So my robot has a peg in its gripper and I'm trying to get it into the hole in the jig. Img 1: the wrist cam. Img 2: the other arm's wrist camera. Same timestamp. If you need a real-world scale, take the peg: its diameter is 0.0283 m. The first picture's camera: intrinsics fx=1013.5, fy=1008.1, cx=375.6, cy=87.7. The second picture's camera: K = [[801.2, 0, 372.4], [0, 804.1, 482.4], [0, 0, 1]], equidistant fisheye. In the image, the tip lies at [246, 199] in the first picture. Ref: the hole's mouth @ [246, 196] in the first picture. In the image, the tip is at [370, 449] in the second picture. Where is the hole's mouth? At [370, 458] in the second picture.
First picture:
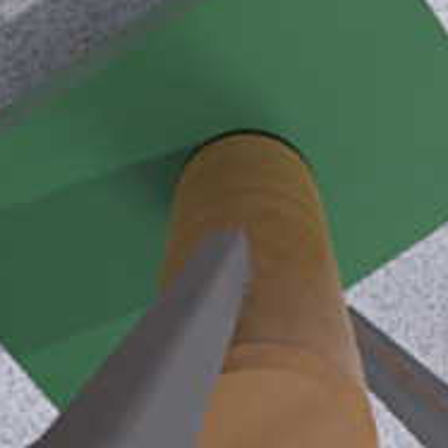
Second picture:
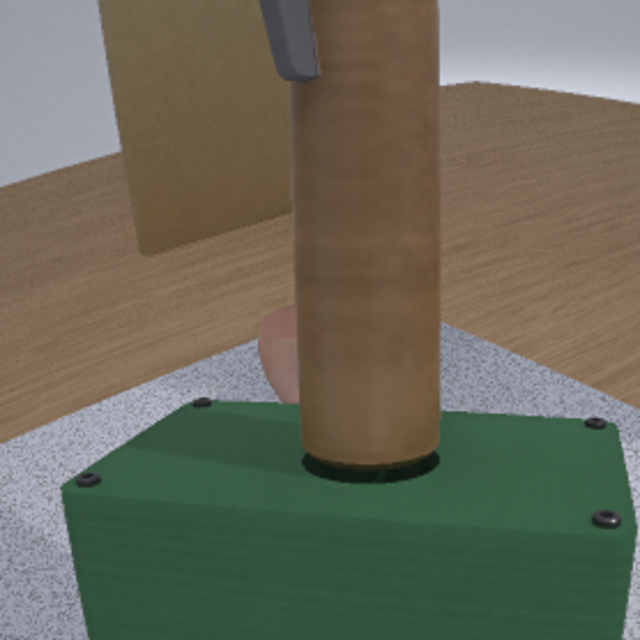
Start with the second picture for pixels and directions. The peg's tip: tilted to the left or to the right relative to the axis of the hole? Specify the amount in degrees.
0°
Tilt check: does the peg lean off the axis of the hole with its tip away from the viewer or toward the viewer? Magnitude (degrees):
0°
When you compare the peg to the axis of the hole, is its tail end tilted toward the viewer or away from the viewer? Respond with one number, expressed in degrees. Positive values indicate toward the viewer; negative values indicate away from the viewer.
0
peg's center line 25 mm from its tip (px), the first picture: [248, 244]
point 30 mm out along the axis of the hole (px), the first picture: [248, 250]
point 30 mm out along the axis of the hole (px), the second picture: [368, 313]
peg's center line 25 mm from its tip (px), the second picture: [368, 328]
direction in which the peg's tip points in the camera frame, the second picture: [0.02, 0.93, 0.37]
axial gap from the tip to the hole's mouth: 2.1 mm
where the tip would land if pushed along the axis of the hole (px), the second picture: [370, 458]
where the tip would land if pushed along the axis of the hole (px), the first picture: [246, 196]
